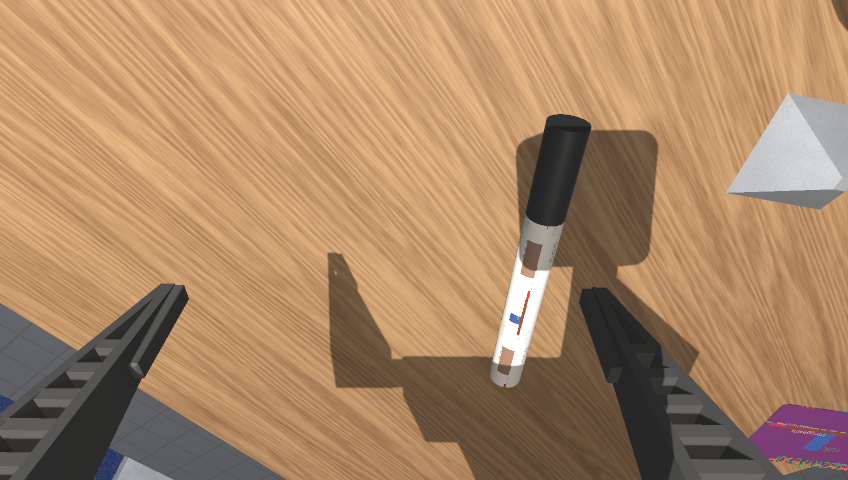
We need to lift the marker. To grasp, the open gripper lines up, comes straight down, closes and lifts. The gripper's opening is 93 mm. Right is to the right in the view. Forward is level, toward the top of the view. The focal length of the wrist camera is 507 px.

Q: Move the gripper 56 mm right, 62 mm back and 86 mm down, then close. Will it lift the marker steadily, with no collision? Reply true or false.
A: true

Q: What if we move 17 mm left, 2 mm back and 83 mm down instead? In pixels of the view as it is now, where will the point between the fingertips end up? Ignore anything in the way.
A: (354, 147)

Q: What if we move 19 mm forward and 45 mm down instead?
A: (391, 137)
